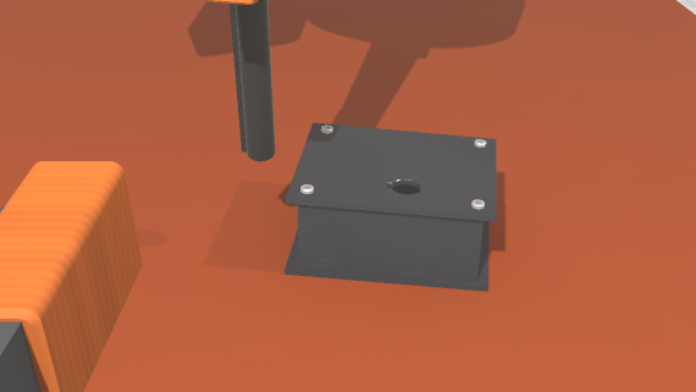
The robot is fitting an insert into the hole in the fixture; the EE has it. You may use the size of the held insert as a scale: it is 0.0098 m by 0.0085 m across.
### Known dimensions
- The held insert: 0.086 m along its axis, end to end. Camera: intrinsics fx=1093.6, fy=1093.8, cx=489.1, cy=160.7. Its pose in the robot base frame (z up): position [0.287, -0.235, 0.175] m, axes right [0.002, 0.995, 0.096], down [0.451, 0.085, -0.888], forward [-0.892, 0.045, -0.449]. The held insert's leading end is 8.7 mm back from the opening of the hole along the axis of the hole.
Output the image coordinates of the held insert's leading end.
(261, 151)
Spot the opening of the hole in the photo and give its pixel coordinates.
(406, 186)
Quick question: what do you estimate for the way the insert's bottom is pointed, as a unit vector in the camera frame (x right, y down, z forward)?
[-0.11, 0.67, 0.73]
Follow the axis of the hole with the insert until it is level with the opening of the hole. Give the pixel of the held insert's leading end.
(261, 176)
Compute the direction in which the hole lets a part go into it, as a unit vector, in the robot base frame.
[0.00, 0.00, -1.00]
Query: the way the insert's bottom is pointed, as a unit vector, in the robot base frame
[-0.35, -0.02, -0.94]
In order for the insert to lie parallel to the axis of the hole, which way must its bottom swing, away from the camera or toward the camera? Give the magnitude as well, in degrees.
toward, 20°
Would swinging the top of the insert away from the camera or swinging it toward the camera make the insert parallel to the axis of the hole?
away
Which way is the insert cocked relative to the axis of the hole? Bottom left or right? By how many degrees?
right, 1°
